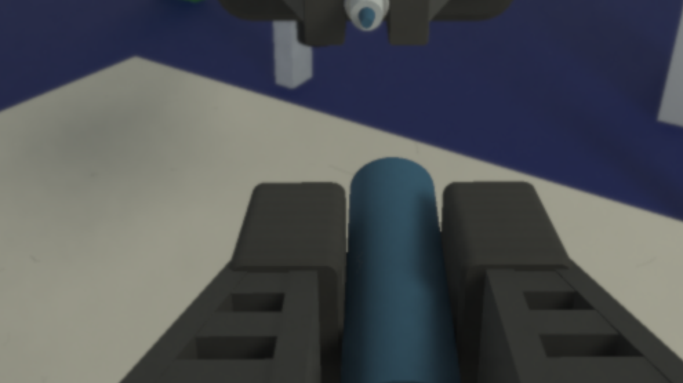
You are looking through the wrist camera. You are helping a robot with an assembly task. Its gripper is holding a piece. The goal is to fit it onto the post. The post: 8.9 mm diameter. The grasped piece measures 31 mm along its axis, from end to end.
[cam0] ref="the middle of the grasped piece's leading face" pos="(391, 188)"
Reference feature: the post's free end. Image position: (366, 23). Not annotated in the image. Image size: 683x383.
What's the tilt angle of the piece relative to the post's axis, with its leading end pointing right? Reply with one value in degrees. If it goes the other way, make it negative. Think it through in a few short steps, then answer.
Leading end at (391, 188)
20 mm back along its center line: (397, 313)
If it were straight, that would be at (400, 296)
The difference has a component of 3.2 px left
At about 9.19 px/mm, that's 3.2 / 9.19 = 0.3 mm
Its tail end leans asin(0.3 / 20) = 1° that way, so its leading end points right
Final answer: 1
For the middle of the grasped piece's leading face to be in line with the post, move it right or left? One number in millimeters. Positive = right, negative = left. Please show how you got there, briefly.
Leading end at (391, 188), post at (366, 23)
Gap along the axis ≈ 67.0 mm
Pushed straight on, it lands at (379, 29)
Its miss has a component of 12.8 px right
Scale that way ≈ 4.09 px/mm
Offset = 12.8 / 4.09 = 3.1 mm
Final answer: -3.1
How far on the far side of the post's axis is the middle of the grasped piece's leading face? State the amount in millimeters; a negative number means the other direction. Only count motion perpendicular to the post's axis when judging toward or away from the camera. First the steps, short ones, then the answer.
Leading end at (391, 188), post at (366, 23)
Gap along the axis ≈ 67.0 mm
Pushed straight on, it lands at (379, 29)
Its miss has a component of 7.0 px farther from the camera
Scale that way ≈ 3.86 px/mm
Offset = 7.0 / 3.86 = 1.8 mm
Final answer: 1.8
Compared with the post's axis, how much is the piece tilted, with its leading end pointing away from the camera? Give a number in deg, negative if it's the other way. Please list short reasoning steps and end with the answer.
Leading end at (391, 188)
20 mm back along its center line: (397, 313)
If it were straight, that would be at (400, 296)
The difference has a component of 18.2 px farther from the camera
At about 7.13 px/mm, that's 18.2 / 7.13 = 2.6 mm
Its tail end leans asin(2.6 / 20) = 7° that way, so its leading end points closer to the camera
Final answer: -7
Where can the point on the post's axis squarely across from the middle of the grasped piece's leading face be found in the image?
(369, 178)
